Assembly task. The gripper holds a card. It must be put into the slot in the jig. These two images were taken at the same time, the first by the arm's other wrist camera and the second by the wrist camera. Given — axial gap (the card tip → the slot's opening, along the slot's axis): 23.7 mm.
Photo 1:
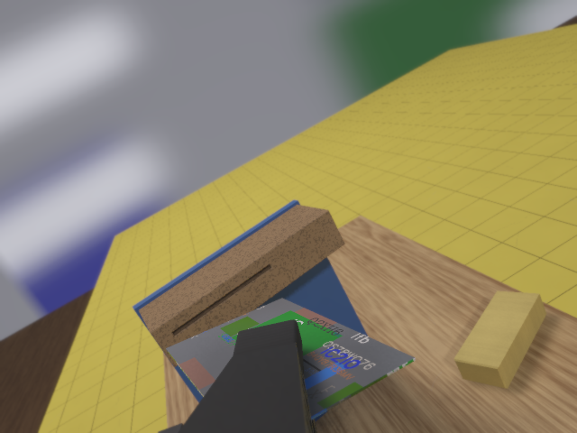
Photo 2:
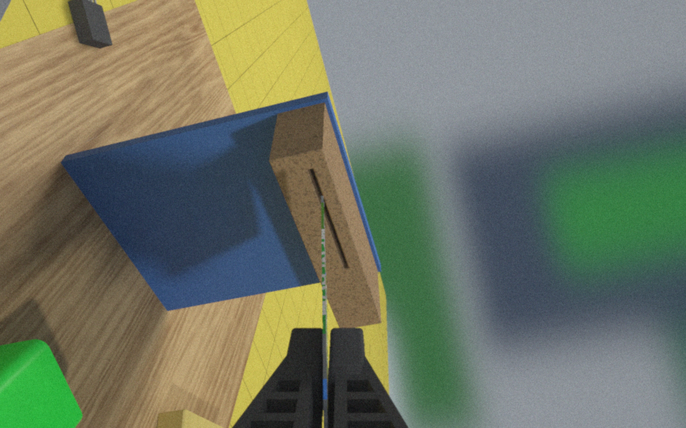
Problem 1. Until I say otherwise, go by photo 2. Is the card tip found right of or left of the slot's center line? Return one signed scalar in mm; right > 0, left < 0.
-2
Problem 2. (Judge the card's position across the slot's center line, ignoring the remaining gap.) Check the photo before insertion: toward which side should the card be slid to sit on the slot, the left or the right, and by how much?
The right, 2 mm
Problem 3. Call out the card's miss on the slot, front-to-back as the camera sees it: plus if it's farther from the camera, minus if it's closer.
-7 mm
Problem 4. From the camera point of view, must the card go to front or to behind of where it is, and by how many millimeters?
To behind, 7 mm
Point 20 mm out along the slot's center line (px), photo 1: (238, 310)
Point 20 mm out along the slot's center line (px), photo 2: (329, 257)
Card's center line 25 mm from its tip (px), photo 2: (325, 304)
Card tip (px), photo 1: (227, 322)
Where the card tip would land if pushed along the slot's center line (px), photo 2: (325, 210)
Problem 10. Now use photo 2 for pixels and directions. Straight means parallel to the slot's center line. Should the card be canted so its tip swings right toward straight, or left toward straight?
Right
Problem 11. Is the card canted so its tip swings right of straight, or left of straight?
Left
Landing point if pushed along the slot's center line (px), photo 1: (211, 307)
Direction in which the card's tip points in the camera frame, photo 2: [-0.04, -0.67, 0.74]
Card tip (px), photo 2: (324, 250)
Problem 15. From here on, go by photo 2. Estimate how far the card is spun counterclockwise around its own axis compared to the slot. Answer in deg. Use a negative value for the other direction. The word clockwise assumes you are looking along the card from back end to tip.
-14.7
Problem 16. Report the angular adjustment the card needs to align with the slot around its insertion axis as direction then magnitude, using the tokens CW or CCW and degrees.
CCW 14.7
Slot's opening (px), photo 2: (329, 223)
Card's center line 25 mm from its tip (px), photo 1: (250, 338)
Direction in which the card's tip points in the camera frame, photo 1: [-0.46, -0.06, 0.89]
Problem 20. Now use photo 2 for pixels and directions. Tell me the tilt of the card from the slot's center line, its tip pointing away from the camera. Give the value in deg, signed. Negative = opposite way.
-2.9
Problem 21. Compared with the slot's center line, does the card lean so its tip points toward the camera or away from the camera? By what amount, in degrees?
Toward, 2.9 deg
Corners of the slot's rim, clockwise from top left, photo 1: (172, 332), (269, 264), (271, 268), (175, 335)
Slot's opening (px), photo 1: (224, 299)
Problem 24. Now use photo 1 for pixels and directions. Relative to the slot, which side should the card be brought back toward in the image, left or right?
Right
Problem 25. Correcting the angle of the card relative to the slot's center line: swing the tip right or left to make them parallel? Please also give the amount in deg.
Right, 2.4 deg
